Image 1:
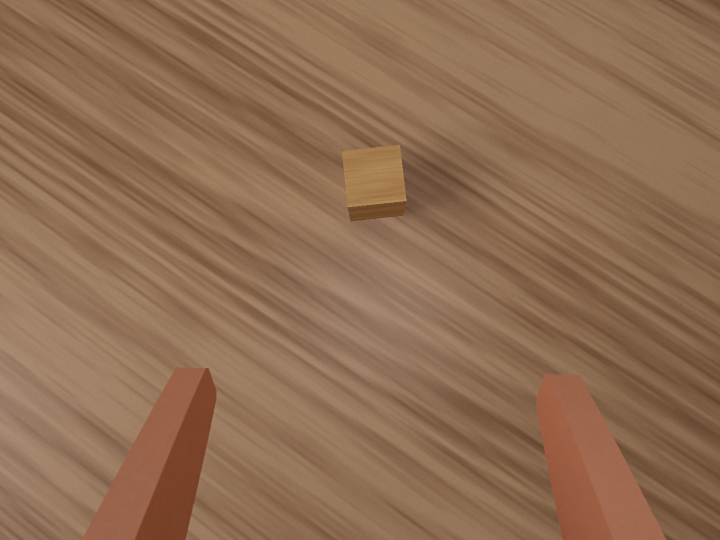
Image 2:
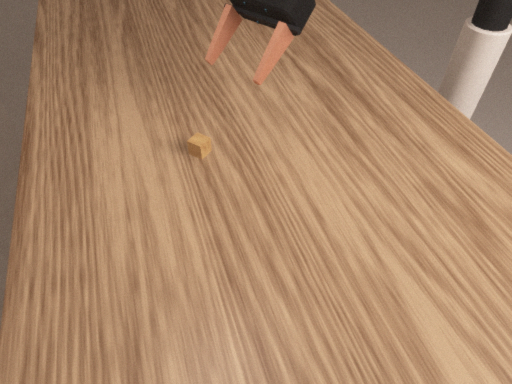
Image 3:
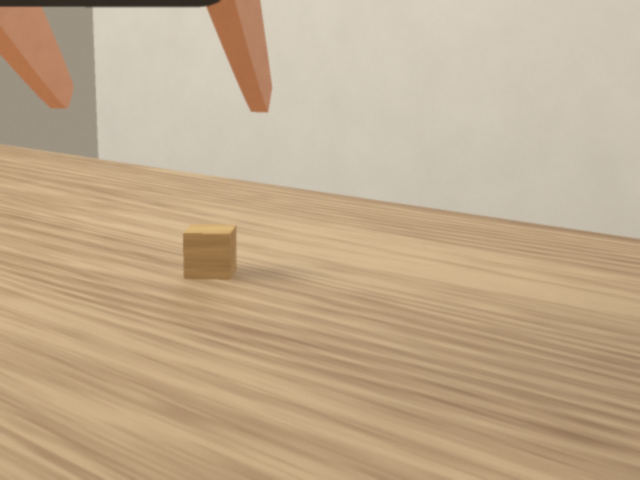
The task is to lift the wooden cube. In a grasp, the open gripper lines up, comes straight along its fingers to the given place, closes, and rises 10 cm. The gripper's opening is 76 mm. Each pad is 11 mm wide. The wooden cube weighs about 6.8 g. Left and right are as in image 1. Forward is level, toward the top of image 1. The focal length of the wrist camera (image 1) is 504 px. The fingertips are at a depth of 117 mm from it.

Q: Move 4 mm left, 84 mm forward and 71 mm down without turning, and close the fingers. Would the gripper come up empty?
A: No.
